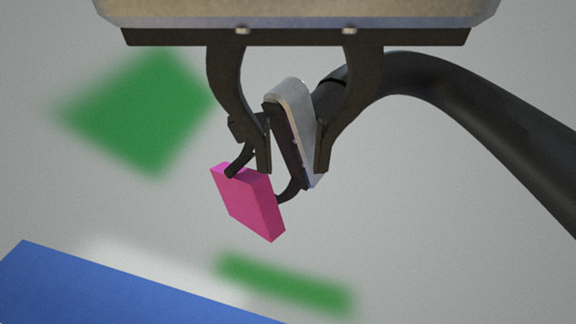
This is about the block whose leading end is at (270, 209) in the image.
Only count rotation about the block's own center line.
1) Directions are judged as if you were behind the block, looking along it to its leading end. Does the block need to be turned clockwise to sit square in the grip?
yes
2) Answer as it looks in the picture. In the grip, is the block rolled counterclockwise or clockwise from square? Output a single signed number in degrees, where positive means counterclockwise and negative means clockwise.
-16
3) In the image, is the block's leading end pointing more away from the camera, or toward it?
toward
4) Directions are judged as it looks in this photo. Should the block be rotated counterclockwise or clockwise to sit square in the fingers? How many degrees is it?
counterclockwise, 16°
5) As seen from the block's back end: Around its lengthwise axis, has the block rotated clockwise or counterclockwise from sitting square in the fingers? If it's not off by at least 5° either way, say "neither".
counterclockwise
